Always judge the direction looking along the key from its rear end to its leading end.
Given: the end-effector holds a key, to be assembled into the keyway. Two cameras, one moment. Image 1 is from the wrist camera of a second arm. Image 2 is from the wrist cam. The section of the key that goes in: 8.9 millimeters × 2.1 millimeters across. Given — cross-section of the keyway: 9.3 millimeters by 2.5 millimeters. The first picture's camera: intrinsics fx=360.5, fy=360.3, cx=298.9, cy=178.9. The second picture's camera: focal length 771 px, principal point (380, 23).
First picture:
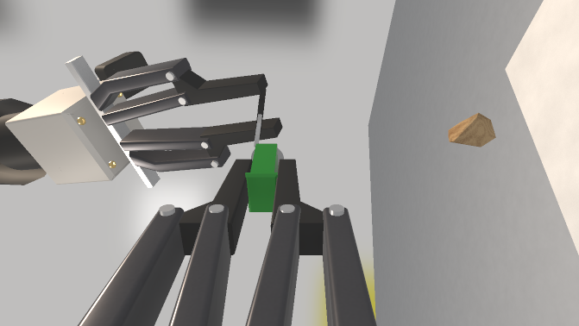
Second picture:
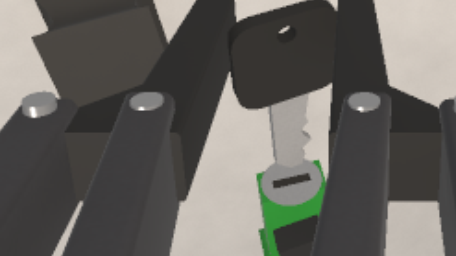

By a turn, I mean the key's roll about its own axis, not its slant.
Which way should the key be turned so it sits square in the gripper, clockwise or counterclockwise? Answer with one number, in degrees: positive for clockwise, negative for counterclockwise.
25.1

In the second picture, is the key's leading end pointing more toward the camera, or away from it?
away
